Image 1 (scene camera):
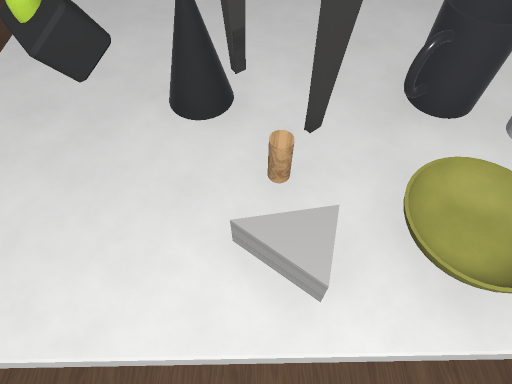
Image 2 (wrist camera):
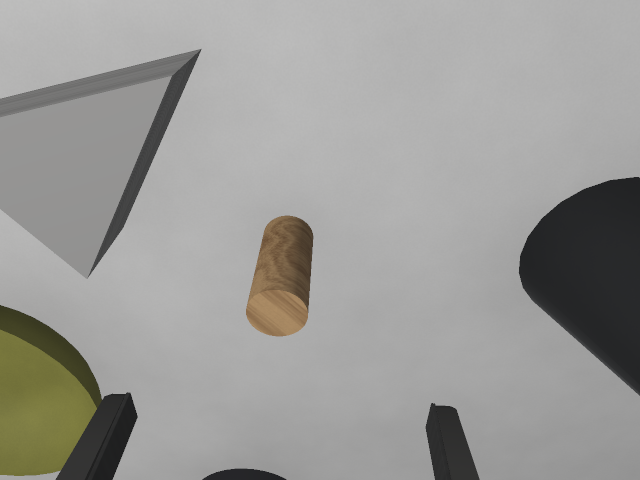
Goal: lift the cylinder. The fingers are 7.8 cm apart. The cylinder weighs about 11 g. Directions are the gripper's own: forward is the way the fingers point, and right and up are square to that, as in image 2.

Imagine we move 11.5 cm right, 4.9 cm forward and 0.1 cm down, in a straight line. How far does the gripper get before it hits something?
About 7.8 cm

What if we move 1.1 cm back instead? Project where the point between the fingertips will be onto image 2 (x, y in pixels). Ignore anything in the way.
(276, 447)

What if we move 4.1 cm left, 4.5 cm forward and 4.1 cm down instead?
(189, 374)

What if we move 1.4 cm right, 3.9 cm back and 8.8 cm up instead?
(371, 172)

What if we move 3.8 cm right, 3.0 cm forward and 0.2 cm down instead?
(407, 337)

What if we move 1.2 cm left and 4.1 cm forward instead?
(258, 305)

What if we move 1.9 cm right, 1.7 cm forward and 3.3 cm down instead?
(346, 432)

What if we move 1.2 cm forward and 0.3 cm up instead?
(284, 367)

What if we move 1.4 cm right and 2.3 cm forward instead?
(333, 347)
